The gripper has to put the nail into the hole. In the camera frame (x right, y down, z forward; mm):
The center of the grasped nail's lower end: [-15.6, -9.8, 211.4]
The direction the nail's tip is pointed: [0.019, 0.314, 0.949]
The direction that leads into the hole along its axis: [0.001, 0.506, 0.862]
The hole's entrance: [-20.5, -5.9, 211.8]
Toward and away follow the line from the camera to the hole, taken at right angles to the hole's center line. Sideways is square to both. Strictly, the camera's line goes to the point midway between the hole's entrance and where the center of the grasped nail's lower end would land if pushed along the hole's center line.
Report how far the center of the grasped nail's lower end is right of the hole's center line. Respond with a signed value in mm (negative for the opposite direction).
5.3
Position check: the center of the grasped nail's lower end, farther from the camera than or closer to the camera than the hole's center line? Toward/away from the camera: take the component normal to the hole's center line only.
Farther
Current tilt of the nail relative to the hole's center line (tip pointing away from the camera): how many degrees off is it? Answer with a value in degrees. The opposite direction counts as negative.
12
